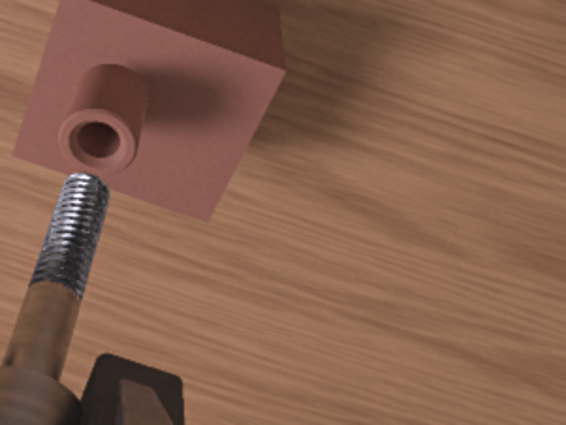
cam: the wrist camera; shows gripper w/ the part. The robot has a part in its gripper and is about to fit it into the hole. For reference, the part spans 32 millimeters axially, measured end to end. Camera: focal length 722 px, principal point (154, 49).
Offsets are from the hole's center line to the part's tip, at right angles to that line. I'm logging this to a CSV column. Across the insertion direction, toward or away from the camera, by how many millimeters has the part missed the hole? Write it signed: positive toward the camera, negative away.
6.5

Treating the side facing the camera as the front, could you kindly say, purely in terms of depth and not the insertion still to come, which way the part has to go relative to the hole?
Toward the back

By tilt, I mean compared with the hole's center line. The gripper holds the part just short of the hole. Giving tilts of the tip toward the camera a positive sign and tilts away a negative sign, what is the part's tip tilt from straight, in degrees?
+10°
